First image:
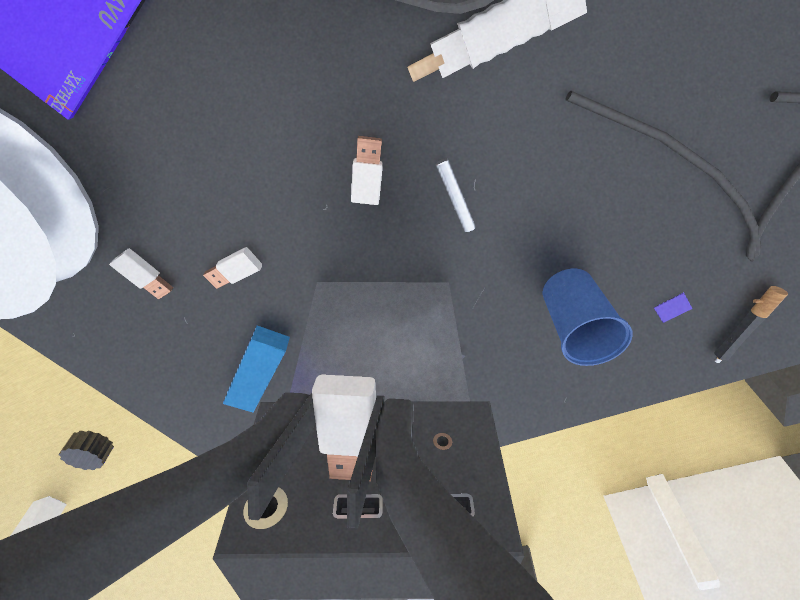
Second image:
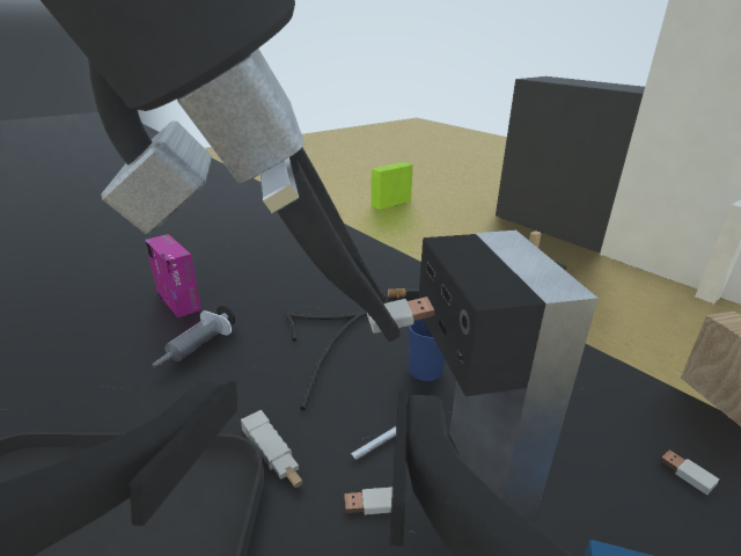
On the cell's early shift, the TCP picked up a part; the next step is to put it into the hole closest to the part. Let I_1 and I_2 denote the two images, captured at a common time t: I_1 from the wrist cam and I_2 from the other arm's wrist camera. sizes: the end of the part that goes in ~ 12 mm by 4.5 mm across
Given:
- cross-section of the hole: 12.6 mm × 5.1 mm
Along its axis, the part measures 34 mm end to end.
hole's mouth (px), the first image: [358, 506]
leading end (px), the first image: [351, 473]
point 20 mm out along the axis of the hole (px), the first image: [354, 470]
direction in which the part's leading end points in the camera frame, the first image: [0.00, 0.87, 0.50]
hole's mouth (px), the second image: [446, 294]
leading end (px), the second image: [431, 306]
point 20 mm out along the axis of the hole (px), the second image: [410, 297]
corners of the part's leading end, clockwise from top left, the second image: [427, 296], [434, 309], [434, 316], [427, 302]
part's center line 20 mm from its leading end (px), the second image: [395, 314]
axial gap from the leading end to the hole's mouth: 0.0087 m
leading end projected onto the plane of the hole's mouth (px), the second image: [446, 304]
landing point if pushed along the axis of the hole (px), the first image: [353, 488]

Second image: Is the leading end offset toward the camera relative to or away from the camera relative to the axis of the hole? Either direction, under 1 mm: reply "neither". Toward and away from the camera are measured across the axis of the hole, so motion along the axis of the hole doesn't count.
away

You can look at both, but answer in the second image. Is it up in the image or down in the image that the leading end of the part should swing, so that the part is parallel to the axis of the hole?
down

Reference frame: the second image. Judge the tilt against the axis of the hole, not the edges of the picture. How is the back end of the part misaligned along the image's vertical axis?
Tilted down

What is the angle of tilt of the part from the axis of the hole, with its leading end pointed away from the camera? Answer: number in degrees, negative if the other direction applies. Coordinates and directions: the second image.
-4.3

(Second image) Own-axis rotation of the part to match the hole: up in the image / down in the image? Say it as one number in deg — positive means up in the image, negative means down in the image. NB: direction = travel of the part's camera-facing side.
5.3

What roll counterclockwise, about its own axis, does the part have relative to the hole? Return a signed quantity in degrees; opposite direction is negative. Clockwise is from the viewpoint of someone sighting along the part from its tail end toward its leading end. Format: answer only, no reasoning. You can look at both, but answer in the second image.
-5.3

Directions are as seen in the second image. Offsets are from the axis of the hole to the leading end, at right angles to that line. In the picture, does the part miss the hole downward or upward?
It misses downward in the picture.

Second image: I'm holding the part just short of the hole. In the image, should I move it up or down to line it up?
up

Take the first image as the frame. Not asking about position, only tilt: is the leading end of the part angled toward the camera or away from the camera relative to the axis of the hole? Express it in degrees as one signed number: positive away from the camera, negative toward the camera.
-8.6

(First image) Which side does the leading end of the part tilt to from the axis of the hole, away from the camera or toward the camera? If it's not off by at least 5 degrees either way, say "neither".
toward
